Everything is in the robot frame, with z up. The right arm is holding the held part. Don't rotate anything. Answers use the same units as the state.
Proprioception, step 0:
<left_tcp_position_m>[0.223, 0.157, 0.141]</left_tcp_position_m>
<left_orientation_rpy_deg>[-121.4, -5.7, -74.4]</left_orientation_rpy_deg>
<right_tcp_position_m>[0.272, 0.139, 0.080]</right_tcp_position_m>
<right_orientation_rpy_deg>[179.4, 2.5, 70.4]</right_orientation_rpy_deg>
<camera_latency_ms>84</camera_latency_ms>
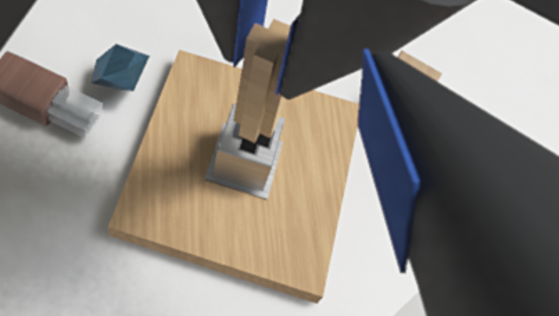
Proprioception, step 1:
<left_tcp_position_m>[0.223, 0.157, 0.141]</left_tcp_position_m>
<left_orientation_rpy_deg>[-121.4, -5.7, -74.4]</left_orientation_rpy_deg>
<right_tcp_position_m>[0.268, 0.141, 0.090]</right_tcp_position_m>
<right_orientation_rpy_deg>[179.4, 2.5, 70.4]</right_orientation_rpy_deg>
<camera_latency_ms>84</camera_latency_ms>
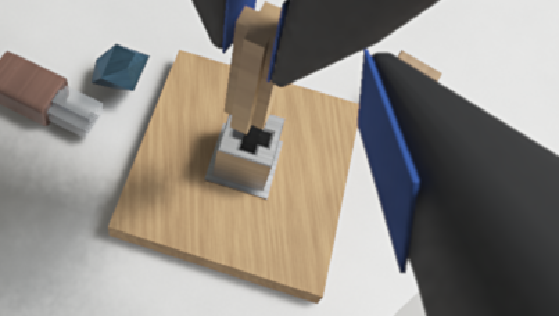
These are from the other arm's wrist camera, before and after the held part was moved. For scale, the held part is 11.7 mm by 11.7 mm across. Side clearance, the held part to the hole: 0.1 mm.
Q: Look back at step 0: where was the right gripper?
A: [0.272, 0.139, 0.080]
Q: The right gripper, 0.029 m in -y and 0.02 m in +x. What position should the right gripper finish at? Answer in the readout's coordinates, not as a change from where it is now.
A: [0.288, 0.112, 0.090]
